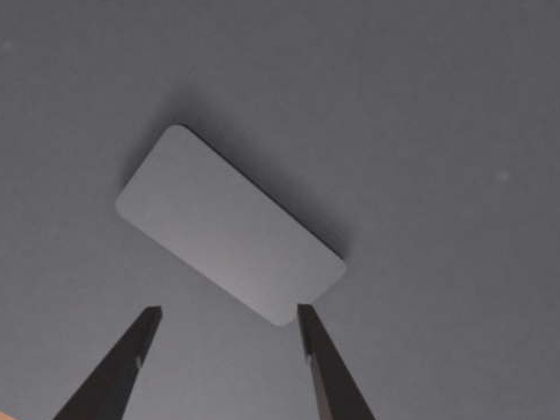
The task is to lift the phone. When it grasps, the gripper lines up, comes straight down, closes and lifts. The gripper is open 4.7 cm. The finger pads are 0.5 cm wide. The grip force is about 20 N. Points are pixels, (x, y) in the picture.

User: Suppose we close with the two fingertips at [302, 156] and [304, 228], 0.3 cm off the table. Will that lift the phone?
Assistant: No.
